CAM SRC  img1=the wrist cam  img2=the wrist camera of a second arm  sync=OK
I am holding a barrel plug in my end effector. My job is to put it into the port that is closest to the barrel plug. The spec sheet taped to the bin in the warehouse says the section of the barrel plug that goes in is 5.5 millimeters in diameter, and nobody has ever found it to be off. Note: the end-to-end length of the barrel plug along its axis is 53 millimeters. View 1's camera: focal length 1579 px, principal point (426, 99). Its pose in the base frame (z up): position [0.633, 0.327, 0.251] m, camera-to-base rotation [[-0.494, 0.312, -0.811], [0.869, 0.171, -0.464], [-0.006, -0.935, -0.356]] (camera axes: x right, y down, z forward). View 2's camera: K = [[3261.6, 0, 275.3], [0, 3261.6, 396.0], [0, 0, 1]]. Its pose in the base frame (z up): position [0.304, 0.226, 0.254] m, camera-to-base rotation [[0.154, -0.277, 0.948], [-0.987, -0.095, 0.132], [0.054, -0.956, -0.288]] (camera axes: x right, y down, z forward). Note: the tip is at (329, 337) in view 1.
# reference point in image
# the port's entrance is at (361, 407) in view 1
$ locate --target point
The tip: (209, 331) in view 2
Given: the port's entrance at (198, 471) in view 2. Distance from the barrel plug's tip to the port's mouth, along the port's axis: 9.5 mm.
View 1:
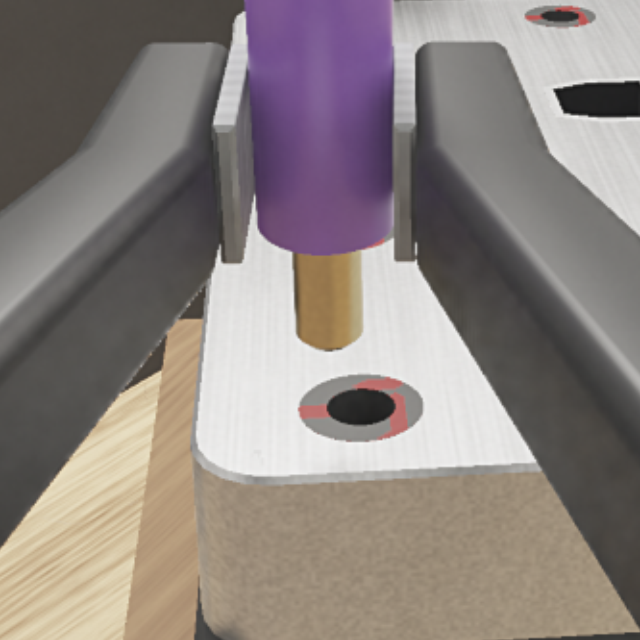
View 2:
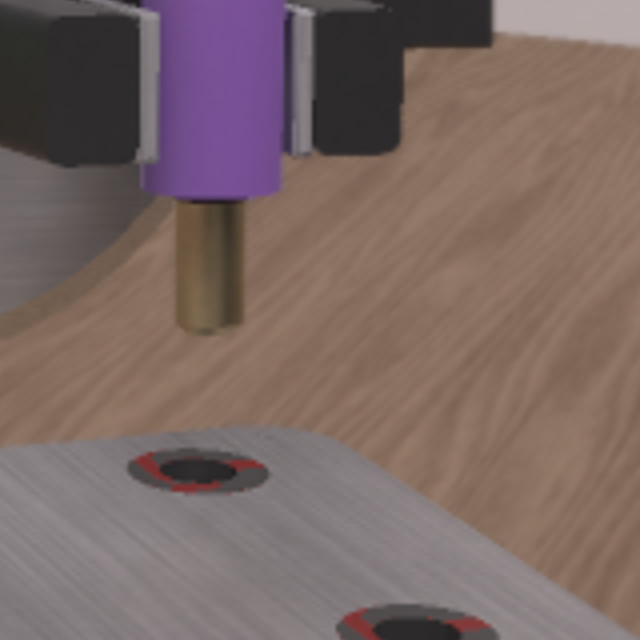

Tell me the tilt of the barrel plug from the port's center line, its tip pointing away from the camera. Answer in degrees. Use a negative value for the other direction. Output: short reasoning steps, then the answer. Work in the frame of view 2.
If it were straight, the barrel plug would be seen about 74° from end-on
It's seen about 79° from end-on
Its back end leans 79 - 74 = 5° further from the camera, so its tip points nearer to the camera
Final answer: -5
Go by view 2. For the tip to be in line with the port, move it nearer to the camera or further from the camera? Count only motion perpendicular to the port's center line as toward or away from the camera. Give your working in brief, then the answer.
View 2: tip at (209, 331), port at (198, 471)
View 1: tip at (329, 337), port at (361, 407)
Let g be the gap along the axis, d the offset away from view 2's camera, and s the offset to the right in view 2
s ≈ 0.3 mm
In view 2 it looks 10.7 mm out along the axis: 0.95 g + 0.31 d = 10.7
In view 1 it looks 5.6 mm out along the axis: 0.85 g - 0.48 d + 0.21 s = 5.6
Solving: g = 9.5 mm, d = 5.3 mm
Final answer: nearer
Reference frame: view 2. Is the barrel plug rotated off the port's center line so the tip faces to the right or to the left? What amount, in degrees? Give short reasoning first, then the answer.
Tip at (209, 331)
20 mm back along its center line: (212, 68)
If it were straight, that would be at (222, 72)
The difference has a component of 9.6 px to the left
At about 13.42 px/mm, that's 9.6 / 13.42 = 0.7 mm
Its back end leans asin(0.7 / 20) = 2° that way, so its tip points to the right
Final answer: 2° right
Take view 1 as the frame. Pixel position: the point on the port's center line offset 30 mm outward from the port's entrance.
(353, 77)
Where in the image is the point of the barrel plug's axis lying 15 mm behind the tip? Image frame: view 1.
(324, 173)
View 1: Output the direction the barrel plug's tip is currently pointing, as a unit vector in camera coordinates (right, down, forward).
[0.00, 0.90, 0.44]
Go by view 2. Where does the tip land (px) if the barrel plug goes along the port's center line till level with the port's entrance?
(203, 450)
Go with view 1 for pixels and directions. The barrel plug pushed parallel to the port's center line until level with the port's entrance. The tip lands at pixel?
(333, 439)
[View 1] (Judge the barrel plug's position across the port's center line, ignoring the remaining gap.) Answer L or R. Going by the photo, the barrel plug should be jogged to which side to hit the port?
R
